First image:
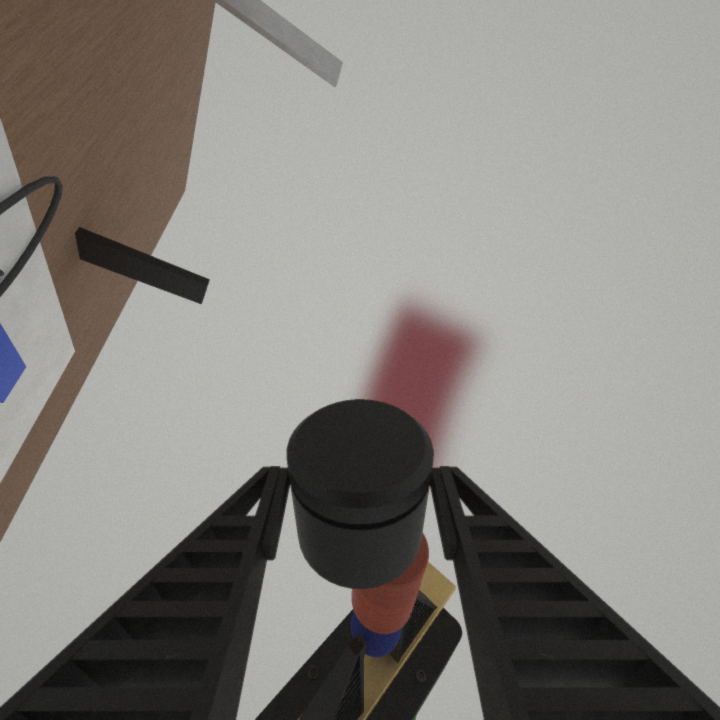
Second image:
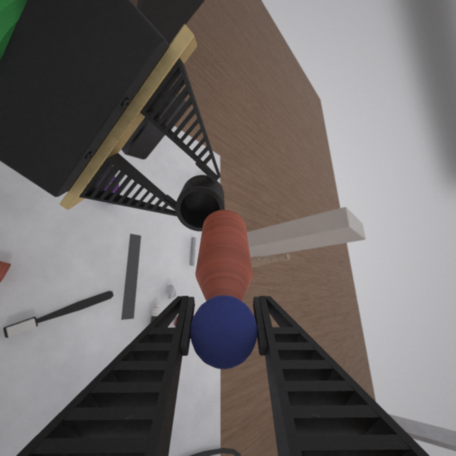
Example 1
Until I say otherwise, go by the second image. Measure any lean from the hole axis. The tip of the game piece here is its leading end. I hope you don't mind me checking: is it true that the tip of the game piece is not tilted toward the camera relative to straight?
No
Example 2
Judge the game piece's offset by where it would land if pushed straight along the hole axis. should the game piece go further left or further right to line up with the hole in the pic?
further left
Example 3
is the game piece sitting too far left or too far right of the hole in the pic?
too far right
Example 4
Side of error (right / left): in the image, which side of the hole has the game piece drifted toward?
Right
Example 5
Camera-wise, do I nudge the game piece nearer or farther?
farther
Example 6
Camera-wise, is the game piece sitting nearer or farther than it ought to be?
nearer
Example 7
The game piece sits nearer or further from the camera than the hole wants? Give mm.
Nearer, 1.8 mm.
